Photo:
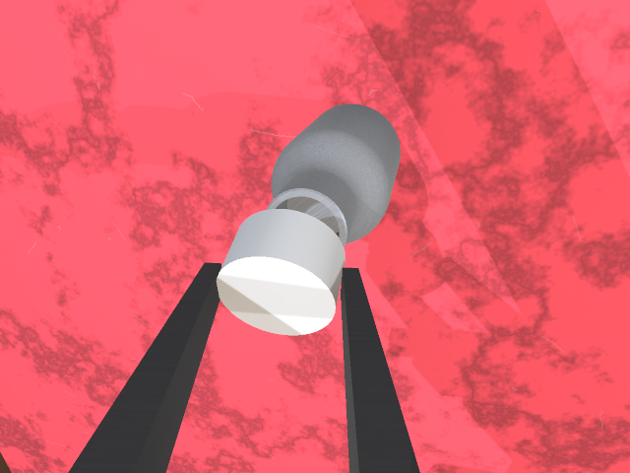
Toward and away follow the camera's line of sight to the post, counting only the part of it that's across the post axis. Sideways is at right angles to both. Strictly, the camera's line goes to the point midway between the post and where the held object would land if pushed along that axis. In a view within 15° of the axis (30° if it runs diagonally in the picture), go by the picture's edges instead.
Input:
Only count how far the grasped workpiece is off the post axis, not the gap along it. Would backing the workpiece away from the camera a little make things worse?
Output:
Yes

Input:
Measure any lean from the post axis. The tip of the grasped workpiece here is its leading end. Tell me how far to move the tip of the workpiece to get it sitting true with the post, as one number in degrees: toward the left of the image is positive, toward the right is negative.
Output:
-11°

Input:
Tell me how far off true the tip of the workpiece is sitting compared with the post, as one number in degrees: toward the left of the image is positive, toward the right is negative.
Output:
11°

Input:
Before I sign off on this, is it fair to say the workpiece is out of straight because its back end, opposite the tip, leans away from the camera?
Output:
Yes

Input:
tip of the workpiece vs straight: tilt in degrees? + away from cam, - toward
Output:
-15°
